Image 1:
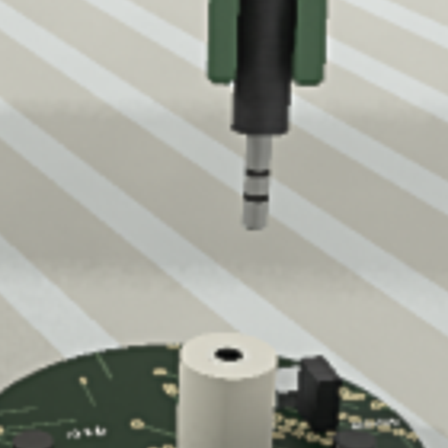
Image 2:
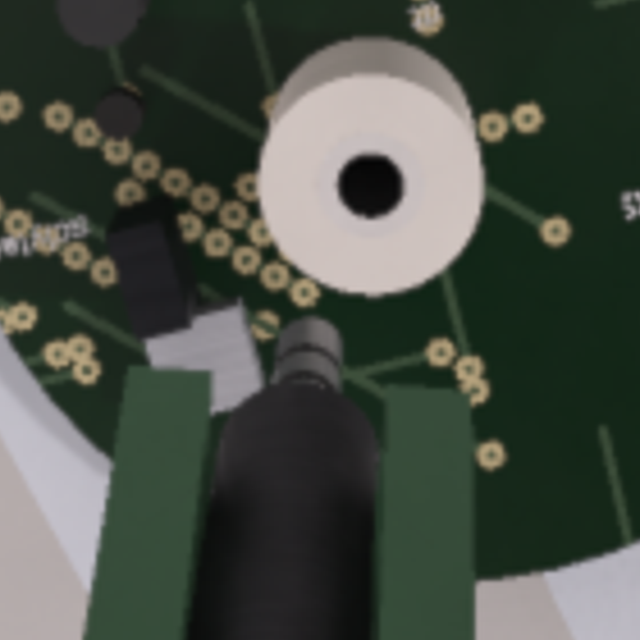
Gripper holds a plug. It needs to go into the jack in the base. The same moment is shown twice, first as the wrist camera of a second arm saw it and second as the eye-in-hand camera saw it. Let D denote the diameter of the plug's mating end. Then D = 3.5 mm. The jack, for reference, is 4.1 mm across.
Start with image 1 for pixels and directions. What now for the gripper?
Tilt the plug's back end 7 deg toward the viewer, pivoting on its tip. Shift the plug 2.6 mm to the left and 5.4 mm toward the viewer. Then push it straight in.
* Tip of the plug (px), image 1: (254, 228)
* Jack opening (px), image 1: (228, 354)
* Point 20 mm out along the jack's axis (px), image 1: (235, 224)
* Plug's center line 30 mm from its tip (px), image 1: (266, 11)
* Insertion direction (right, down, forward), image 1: [0.01, 0.90, 0.43]
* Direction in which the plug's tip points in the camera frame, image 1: [0.00, 0.95, 0.32]
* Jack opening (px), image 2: (370, 185)
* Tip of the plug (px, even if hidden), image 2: (310, 344)
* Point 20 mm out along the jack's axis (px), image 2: (369, 264)
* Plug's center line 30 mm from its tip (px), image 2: (281, 612)
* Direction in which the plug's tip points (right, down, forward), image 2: [0.12, -0.47, 0.87]
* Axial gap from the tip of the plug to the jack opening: 17.1 mm
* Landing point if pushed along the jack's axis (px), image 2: (318, 268)
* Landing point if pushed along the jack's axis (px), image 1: (248, 337)
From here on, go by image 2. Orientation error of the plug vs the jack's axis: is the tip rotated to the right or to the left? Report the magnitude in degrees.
Right, 1 deg
